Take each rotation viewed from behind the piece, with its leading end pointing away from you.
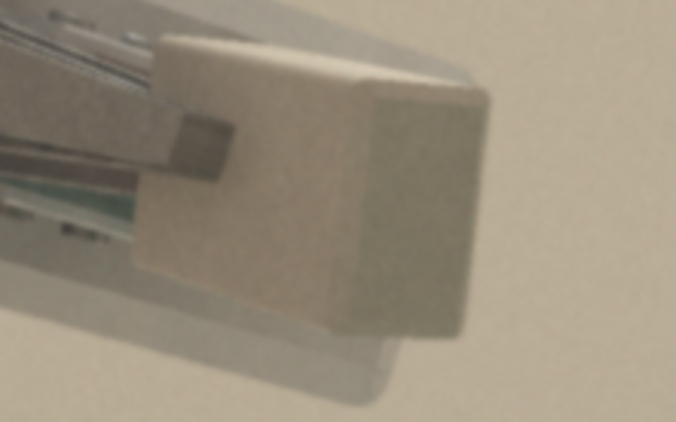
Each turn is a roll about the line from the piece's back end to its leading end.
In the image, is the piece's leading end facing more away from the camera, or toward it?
Toward
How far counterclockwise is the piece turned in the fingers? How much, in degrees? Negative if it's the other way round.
-13
